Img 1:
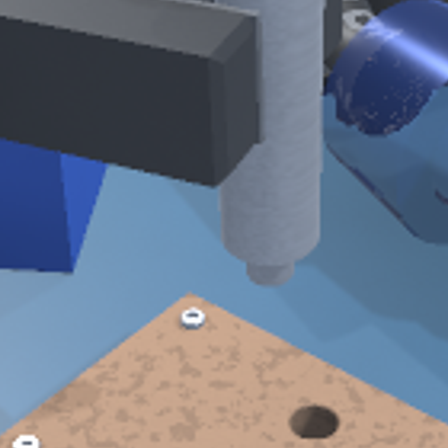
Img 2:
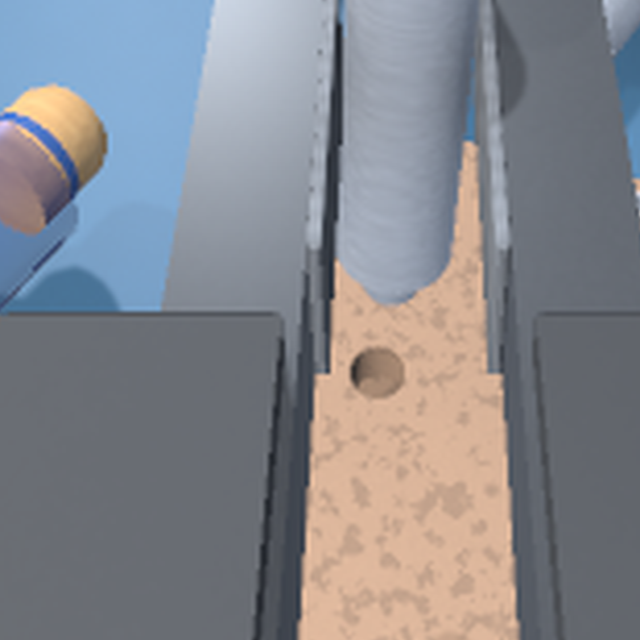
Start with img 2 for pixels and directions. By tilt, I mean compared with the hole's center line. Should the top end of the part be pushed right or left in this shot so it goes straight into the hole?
Left.
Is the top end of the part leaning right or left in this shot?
Right.
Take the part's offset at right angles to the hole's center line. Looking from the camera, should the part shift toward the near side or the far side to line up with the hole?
Far side
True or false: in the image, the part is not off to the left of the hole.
True
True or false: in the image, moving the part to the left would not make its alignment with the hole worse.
True
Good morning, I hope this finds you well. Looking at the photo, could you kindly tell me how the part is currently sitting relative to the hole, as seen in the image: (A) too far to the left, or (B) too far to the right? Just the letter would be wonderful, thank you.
B
